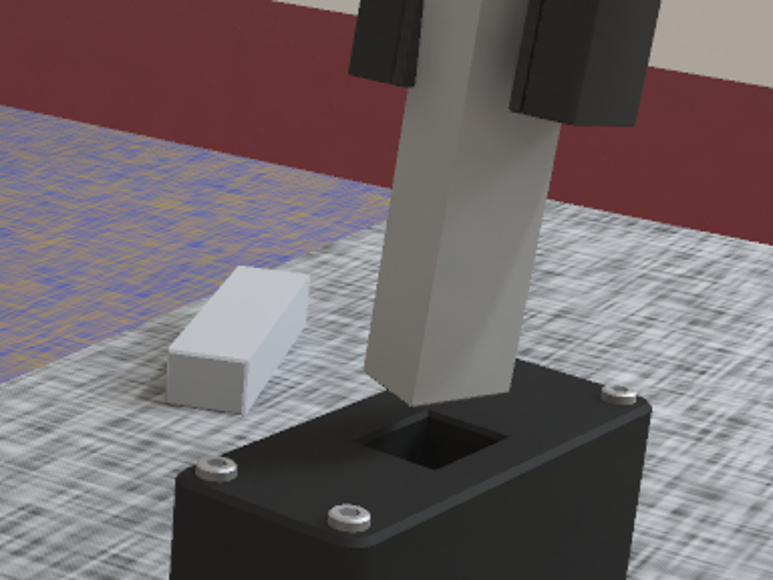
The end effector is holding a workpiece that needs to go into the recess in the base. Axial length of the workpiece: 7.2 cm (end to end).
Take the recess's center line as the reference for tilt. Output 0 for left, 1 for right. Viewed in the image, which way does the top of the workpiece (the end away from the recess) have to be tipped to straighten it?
0
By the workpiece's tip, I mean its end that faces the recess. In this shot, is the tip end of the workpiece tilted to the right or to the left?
It's tilted to the left.
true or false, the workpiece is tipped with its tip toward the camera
false
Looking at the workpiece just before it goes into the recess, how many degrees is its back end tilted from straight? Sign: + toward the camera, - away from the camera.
+4°
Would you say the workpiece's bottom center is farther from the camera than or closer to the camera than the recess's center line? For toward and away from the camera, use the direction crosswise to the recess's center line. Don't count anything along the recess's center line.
Farther
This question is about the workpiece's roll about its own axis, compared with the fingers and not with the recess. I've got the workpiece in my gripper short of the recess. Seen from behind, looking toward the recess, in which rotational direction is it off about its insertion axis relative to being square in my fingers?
Clockwise
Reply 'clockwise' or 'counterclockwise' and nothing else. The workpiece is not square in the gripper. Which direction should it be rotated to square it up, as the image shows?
counterclockwise
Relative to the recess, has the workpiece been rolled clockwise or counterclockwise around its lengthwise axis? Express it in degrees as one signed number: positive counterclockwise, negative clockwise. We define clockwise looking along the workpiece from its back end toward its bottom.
-20
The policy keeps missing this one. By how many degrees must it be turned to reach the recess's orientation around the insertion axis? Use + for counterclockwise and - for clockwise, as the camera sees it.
20°
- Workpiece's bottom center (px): [435, 384]
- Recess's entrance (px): [431, 438]
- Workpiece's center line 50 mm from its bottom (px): [490, 72]
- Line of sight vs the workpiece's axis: 67°
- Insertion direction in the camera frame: [-0.08, 0.92, 0.38]
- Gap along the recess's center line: 8.0 mm
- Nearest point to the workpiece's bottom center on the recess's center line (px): [436, 390]
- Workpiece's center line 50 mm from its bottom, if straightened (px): [470, 64]
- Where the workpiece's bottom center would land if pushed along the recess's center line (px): [430, 432]
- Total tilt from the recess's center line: 5°
